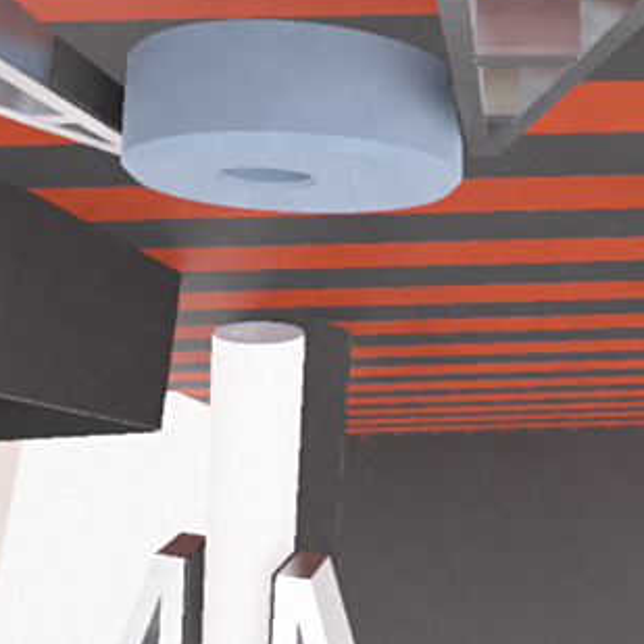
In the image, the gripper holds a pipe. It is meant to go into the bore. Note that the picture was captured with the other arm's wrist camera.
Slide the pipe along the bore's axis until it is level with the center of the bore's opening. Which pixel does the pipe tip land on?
(265, 170)
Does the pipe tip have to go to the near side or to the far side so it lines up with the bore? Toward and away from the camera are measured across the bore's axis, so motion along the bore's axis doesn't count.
Far side
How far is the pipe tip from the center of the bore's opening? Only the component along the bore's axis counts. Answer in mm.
22.4 mm
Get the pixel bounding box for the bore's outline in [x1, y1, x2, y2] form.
[219, 169, 312, 188]
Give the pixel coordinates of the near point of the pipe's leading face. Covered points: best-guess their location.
(258, 344)
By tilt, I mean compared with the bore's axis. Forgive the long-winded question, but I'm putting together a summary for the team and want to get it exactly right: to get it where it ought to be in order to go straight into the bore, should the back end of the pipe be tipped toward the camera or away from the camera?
Toward
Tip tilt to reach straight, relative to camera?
17° away from the camera.
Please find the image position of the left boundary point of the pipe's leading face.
(212, 332)
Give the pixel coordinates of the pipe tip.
(259, 332)
